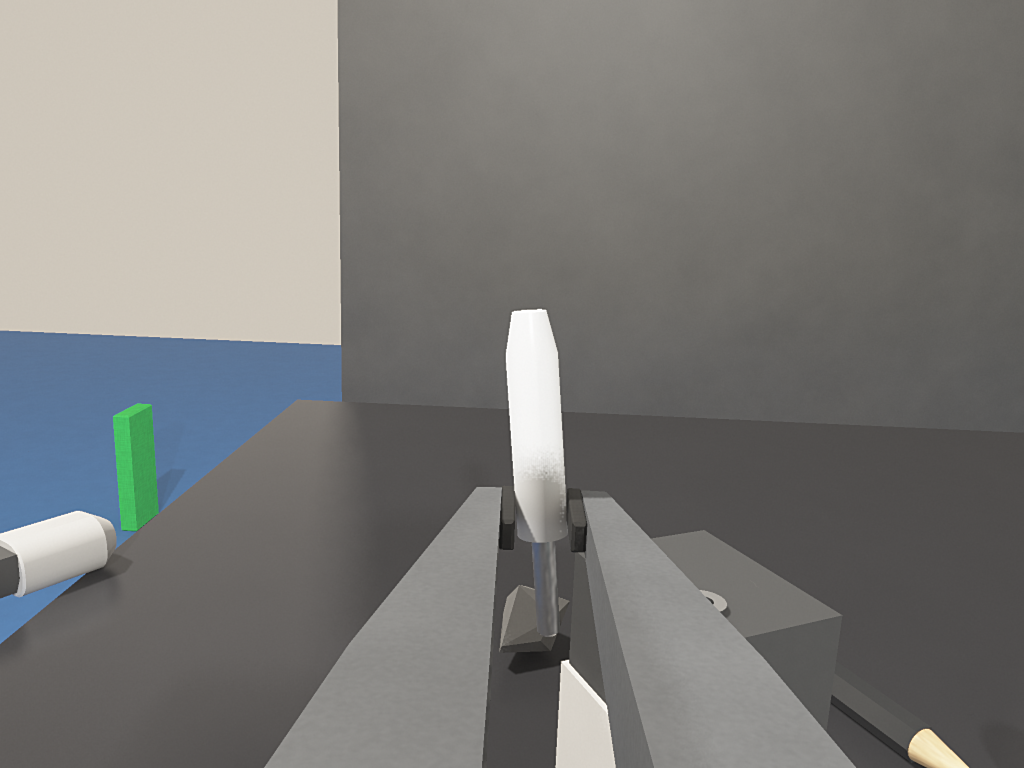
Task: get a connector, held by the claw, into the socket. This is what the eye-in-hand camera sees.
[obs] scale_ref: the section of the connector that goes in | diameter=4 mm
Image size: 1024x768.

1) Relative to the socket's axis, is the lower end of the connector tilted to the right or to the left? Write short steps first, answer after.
Lower end at x=548, y=633
50 mm back along its center line: x=531, y=346
If it were straight, that would be at x=562, y=349
The difference has a component of 33.6 px to the left
At about 6.15 px/mm, that's 33.6 / 6.15 = 5.5 mm
Its rear end leans asin(5.5 / 50) = 6° that way, so its lower end points to the right
So: right
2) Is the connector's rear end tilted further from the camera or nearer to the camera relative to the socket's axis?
further
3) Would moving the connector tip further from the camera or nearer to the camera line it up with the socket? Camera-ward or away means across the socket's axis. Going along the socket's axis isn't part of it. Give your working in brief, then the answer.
Lower end at x=548, y=633, socket at x=702, y=601
Gap along the axis ≈ 0.3 mm
Pushed straight in, it lands at x=548, y=634
Its miss has a component of 51.0 px nearer to the camera
Scale that way ≈ 2.69 px/mm
Offset = 51.0 / 2.69 = 19.0 mm
So: further
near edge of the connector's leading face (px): x=547, y=636
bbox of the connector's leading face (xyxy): [540, 629, 556, 636]
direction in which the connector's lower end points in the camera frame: [0.06, 0.98, 0.16]
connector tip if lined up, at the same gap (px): x=702, y=599
